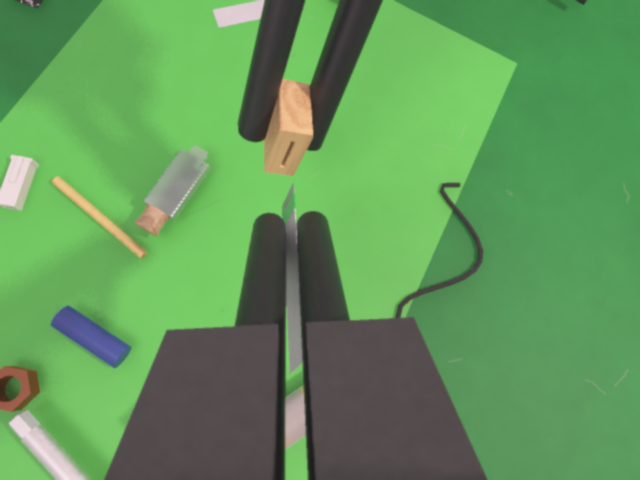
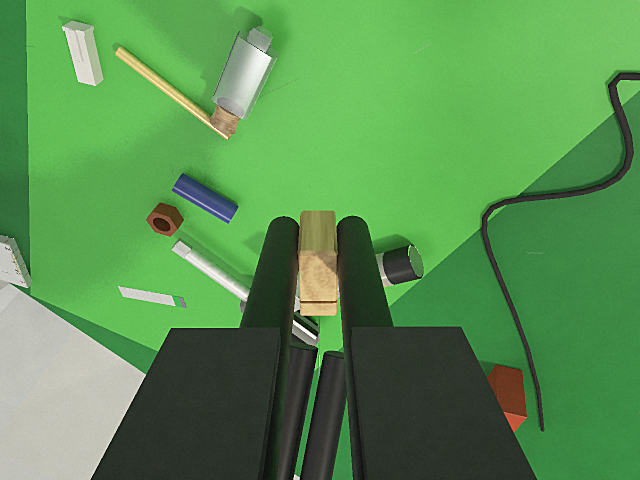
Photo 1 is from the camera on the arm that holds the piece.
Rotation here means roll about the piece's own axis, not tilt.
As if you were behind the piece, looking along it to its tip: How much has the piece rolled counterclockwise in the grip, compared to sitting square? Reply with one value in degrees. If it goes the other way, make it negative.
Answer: -18

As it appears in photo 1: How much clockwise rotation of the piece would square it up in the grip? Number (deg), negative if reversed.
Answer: -18

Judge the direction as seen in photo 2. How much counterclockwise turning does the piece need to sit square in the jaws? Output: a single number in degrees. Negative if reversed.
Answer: -18

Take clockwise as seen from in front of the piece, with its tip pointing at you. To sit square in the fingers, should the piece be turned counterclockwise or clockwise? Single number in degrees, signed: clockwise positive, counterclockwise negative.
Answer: 18
